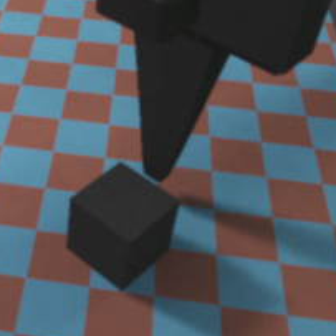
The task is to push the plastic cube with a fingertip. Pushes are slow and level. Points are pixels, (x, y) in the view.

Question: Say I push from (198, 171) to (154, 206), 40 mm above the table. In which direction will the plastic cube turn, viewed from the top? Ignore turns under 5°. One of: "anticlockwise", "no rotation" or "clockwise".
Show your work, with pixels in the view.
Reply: In the view, it goes mostly left.
The center of mass is at (121, 225). Projected to the push's height, it's at (124, 206).
The push's line passes below the center of mass.
Pushing left, below the center of mass, turns it clockwise.
Answer: clockwise
